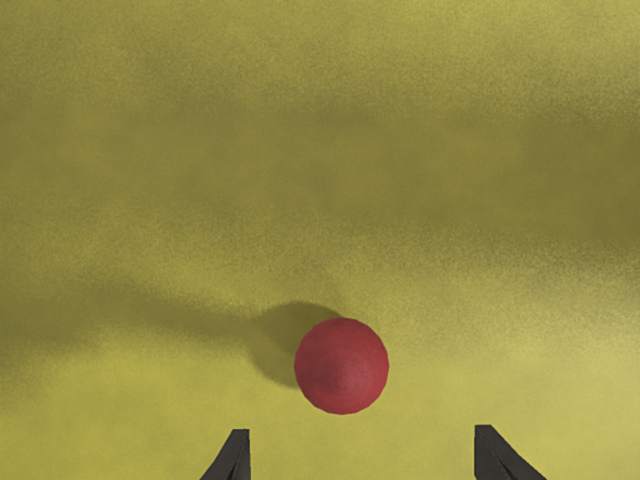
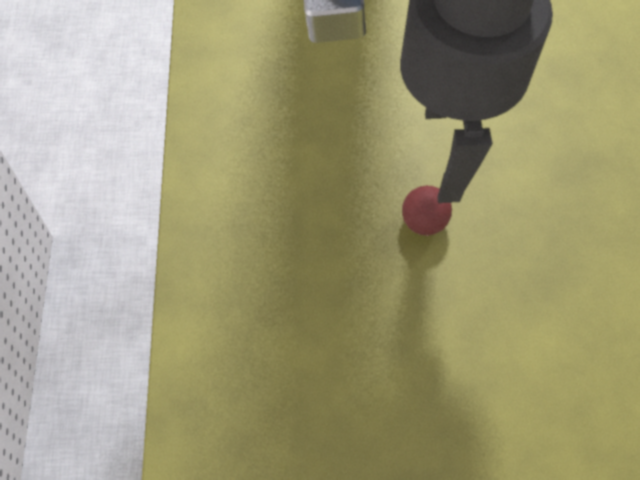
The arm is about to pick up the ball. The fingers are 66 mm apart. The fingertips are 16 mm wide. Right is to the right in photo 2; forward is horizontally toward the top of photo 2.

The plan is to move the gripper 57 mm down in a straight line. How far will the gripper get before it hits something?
All the way
